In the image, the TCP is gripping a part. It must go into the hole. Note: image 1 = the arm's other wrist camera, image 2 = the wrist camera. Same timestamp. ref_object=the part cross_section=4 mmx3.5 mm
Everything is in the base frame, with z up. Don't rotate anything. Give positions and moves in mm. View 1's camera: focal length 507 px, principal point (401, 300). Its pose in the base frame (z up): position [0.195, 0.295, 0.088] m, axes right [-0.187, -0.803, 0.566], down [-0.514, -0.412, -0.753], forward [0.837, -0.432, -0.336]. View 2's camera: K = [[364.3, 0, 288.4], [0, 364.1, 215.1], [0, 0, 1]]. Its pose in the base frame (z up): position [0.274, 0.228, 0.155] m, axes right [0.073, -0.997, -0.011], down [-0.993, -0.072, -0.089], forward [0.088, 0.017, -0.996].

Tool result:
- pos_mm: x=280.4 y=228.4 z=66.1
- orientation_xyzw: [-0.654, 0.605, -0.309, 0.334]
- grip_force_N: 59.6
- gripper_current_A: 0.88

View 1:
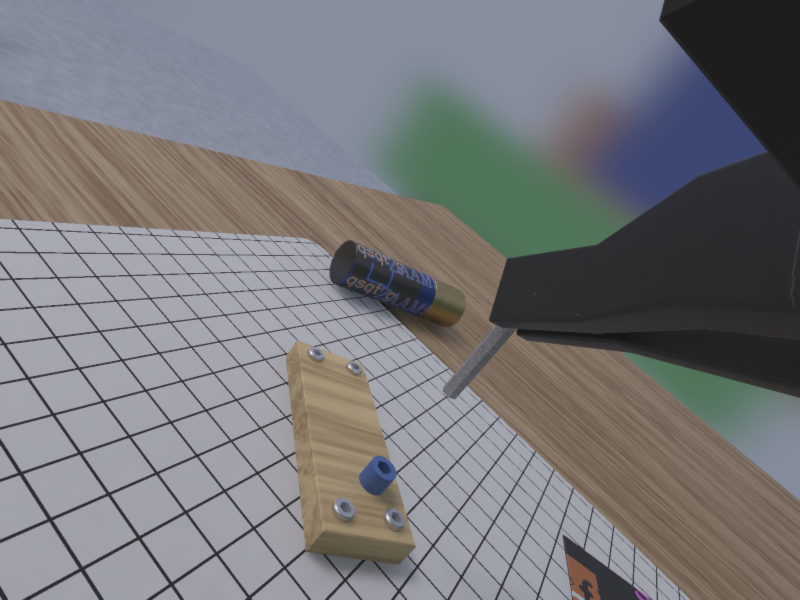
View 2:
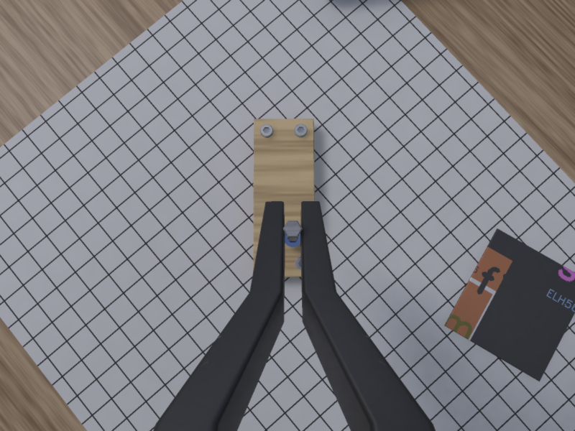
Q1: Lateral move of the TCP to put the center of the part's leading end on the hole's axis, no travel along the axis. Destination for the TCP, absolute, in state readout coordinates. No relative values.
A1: x=280.4 y=228.4 z=66.1
